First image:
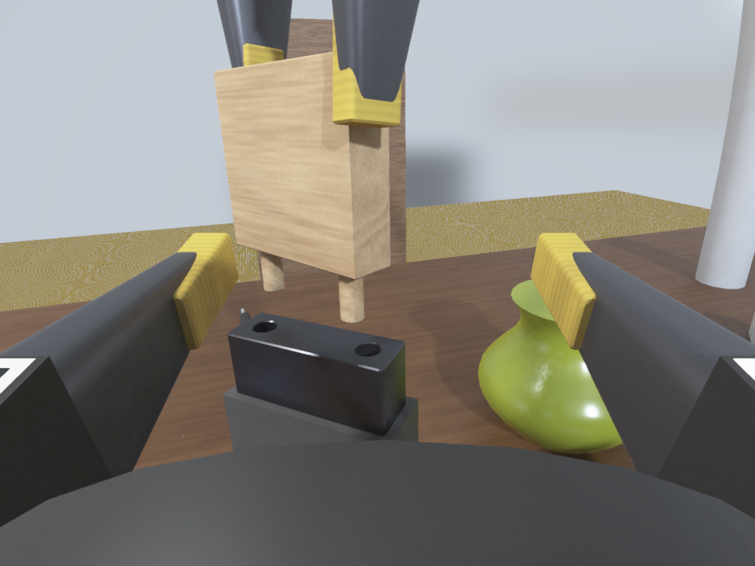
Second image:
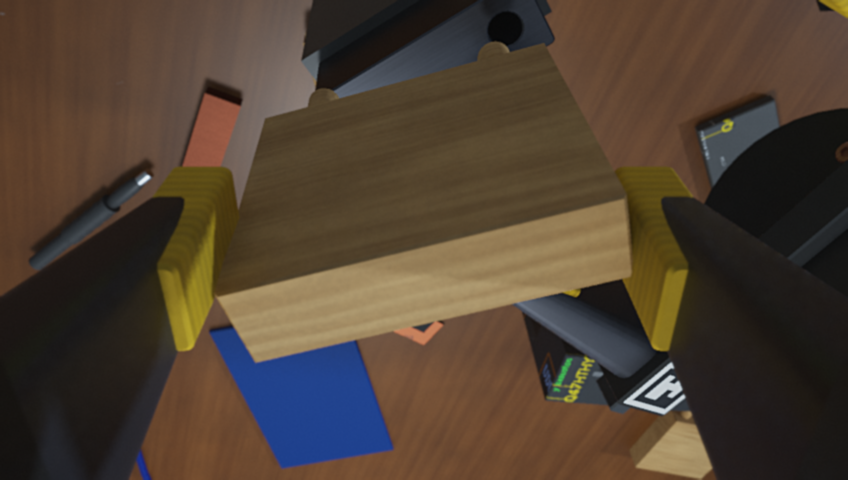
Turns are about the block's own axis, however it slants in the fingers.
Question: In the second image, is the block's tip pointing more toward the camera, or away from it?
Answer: away
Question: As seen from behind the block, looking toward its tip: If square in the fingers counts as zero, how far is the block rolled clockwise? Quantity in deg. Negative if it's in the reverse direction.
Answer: -15
